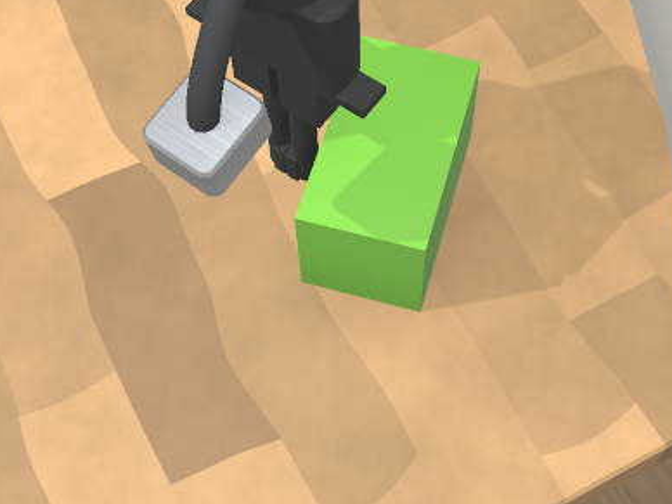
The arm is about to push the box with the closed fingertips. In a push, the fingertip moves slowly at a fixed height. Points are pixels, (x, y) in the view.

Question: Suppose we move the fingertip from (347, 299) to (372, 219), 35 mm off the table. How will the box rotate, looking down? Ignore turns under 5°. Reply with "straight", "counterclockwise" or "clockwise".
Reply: straight
